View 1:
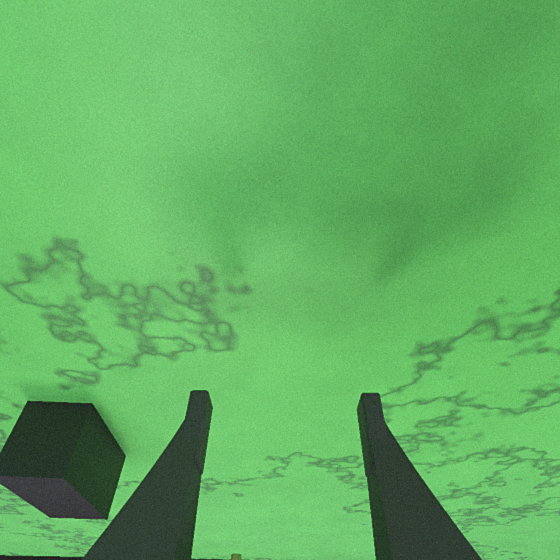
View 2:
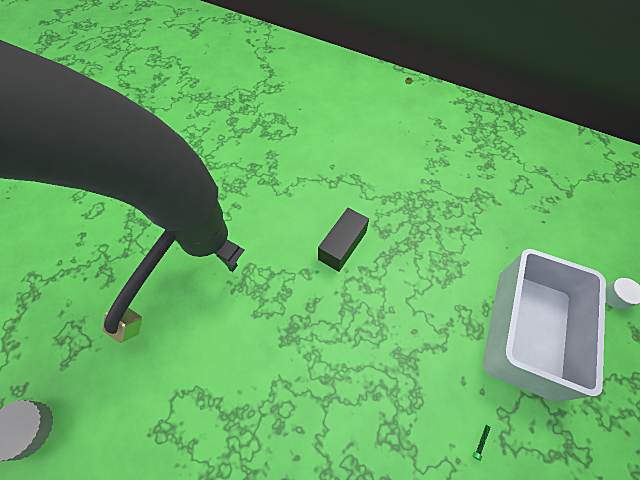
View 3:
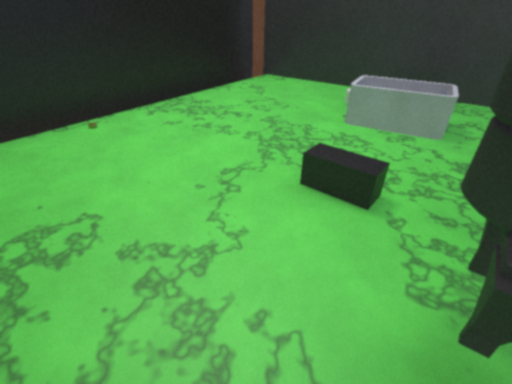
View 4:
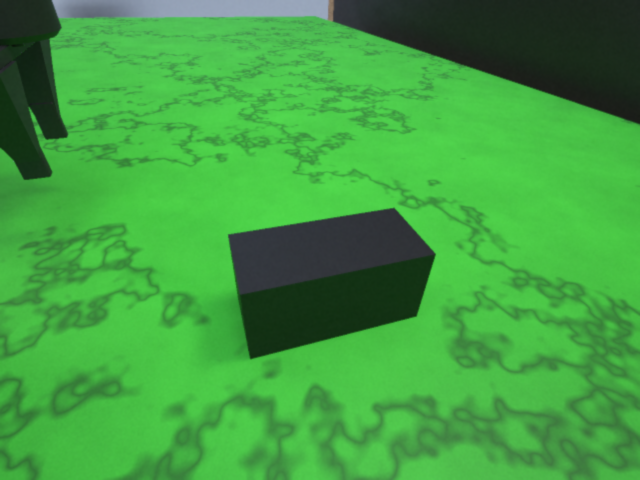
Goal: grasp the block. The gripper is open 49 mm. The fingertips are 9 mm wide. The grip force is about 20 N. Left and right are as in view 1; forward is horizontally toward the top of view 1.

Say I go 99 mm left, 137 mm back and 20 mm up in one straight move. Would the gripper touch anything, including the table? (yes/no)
no
